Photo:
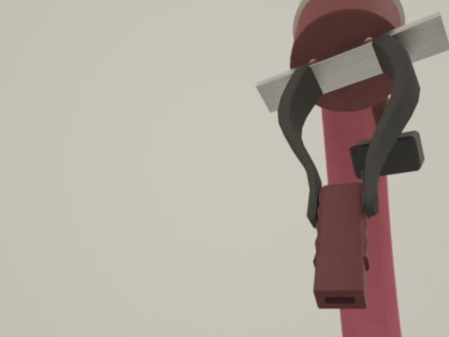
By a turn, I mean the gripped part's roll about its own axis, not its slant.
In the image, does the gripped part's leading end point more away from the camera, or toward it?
toward
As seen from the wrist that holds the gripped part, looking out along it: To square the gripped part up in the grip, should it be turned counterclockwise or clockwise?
clockwise
